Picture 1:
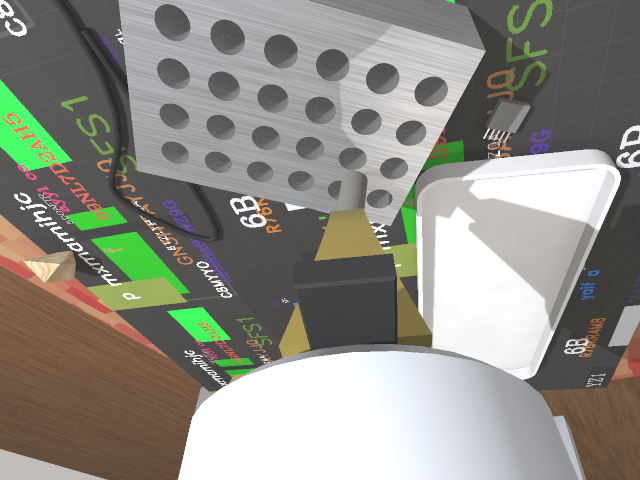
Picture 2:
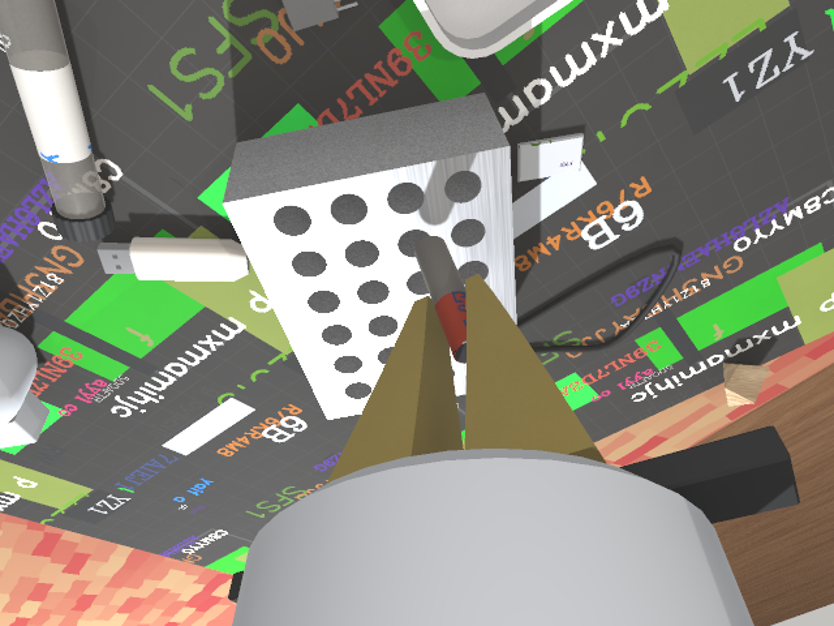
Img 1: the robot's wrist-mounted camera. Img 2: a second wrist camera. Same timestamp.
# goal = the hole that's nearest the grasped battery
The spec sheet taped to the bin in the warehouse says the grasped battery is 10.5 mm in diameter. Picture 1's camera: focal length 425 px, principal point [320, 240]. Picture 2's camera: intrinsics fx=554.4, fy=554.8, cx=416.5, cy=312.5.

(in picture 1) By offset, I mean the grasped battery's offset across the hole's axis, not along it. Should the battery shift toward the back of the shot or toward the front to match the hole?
Toward the front
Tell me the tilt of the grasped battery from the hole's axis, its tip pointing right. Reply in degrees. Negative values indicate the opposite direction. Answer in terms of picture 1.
5
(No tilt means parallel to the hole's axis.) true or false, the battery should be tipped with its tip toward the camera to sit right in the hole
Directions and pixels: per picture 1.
false
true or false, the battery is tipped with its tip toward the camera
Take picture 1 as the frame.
true
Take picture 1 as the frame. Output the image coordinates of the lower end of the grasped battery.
[354, 179]
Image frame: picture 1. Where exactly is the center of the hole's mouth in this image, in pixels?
[352, 158]
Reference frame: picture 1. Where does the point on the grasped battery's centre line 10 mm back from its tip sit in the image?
[352, 197]
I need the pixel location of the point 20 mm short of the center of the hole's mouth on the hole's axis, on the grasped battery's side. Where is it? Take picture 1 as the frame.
[351, 191]
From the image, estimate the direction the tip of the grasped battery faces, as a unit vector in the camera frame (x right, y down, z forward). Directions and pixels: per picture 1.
[0.14, -0.81, 0.57]
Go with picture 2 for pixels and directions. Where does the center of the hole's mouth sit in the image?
[414, 243]
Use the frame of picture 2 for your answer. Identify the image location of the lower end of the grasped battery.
[429, 248]
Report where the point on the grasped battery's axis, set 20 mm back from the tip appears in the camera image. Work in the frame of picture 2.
[447, 290]
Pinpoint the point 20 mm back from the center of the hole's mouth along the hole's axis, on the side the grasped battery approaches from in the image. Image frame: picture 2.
[422, 283]
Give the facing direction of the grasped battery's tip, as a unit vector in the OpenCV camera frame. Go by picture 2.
[-0.24, -0.71, 0.66]
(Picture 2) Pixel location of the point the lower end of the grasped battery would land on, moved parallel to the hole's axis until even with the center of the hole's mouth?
[427, 235]
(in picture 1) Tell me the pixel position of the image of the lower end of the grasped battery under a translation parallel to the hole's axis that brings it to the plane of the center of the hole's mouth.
[355, 168]
